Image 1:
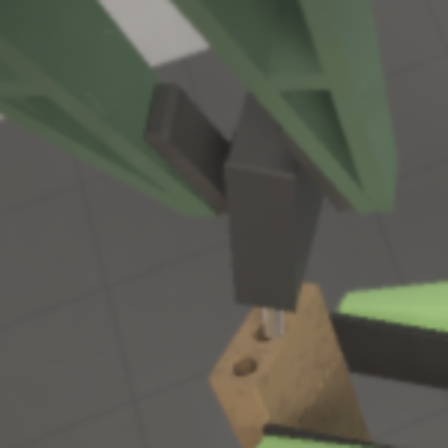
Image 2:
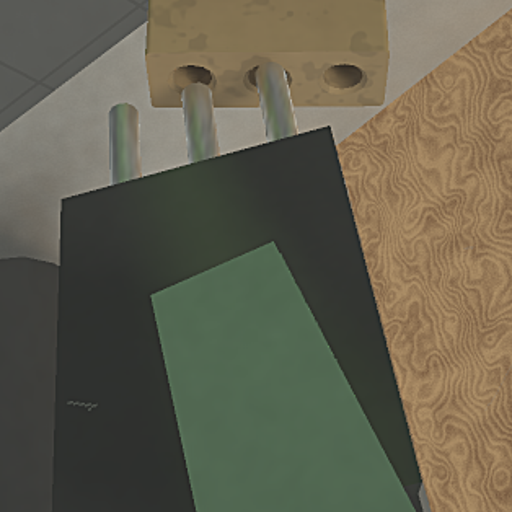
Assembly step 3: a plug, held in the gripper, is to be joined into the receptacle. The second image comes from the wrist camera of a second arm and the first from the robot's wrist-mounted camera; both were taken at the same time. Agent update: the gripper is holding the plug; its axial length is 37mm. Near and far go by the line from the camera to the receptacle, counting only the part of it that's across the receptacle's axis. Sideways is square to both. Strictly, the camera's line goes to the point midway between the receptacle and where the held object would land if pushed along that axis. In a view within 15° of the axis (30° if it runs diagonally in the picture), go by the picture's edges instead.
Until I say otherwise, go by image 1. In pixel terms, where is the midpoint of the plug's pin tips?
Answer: (282, 294)
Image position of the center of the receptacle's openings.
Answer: (265, 331)
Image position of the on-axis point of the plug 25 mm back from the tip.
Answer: (281, 173)
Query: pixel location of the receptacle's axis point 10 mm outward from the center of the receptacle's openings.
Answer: (241, 273)
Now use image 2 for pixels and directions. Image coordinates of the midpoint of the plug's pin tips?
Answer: (196, 95)
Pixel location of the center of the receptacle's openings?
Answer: (267, 80)
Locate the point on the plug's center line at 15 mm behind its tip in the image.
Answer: (214, 242)
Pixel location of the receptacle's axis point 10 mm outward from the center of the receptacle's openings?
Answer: (268, 205)
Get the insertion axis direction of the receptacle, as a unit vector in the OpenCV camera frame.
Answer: [-0.01, -0.83, 0.56]
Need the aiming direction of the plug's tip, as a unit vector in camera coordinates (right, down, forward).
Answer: [-0.12, -0.61, 0.78]
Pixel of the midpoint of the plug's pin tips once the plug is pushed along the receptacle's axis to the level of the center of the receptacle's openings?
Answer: (197, 79)
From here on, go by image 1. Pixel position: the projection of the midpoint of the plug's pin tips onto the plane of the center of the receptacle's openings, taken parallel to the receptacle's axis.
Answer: (285, 301)
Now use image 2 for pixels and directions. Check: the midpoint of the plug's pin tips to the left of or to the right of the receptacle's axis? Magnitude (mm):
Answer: left, 4.7 mm
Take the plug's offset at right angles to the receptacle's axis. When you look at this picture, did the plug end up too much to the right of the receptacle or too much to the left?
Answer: left
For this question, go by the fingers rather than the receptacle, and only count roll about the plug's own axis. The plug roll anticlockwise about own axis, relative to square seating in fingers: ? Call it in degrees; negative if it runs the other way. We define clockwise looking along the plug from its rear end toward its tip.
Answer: -1
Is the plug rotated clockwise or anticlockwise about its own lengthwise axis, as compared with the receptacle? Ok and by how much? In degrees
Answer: anticlockwise, 13 deg
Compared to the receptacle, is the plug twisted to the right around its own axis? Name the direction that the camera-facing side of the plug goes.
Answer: no
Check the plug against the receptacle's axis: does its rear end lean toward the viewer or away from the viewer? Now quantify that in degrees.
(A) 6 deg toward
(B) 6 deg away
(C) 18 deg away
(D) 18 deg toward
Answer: D
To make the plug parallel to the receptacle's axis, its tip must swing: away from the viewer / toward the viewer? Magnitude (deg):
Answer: toward, 18 deg
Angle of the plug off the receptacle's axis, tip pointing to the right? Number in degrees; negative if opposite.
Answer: -6
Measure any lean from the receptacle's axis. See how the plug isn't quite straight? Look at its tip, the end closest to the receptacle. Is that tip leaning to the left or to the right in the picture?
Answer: Left
